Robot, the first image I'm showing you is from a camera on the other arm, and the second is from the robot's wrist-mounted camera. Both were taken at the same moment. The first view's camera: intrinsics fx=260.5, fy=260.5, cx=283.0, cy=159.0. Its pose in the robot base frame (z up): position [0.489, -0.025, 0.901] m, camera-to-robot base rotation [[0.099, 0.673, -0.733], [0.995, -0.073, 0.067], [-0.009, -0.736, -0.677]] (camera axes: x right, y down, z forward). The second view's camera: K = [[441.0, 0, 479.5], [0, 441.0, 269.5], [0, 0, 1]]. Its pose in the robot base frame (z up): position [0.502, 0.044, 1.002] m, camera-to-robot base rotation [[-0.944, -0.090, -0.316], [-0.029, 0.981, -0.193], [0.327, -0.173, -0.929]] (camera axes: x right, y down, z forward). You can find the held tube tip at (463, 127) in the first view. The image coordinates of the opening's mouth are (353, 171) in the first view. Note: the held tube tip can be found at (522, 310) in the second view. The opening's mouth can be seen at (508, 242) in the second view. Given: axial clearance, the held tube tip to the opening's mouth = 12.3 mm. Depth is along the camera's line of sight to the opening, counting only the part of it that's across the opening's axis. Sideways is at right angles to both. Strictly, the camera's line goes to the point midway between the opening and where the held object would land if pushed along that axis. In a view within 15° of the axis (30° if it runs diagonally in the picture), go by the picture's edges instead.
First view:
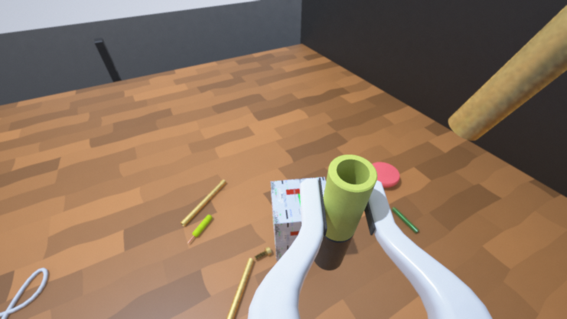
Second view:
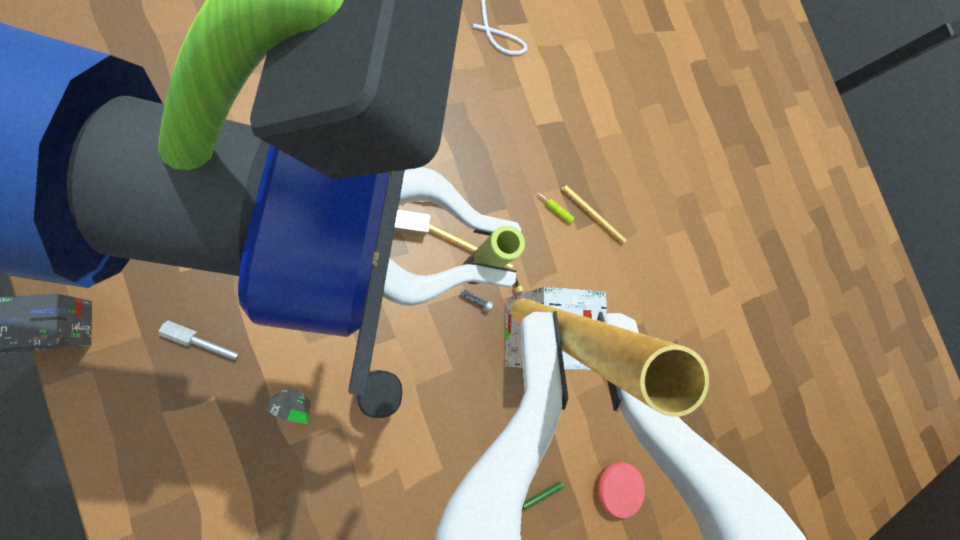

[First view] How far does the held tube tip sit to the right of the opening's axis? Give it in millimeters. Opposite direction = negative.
20.4

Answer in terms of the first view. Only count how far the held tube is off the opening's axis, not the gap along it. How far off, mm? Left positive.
-20.4 mm

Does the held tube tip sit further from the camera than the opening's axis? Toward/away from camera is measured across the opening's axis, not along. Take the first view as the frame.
Yes

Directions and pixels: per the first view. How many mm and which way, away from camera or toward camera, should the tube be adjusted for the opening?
19.3 mm toward the camera.

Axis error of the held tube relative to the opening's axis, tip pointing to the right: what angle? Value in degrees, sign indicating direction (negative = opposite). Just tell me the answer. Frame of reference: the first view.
-14

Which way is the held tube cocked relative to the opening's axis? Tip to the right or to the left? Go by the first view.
Left
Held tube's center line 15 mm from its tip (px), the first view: (515, 82)
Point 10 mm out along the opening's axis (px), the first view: (360, 147)
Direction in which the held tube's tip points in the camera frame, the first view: [-0.19, 0.55, 0.81]
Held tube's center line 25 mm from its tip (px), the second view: (537, 317)
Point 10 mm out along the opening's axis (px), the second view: (516, 235)
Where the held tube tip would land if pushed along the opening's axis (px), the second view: (512, 314)
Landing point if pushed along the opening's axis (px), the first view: (442, 159)
